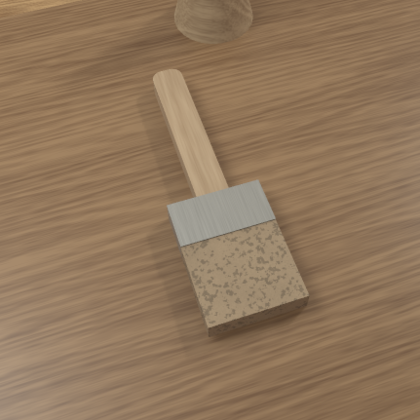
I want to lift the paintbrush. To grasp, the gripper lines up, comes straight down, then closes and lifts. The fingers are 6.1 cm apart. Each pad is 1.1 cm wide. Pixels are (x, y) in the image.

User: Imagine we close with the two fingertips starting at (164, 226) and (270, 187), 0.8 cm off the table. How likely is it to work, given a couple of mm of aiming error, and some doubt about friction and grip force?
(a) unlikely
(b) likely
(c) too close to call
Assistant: b
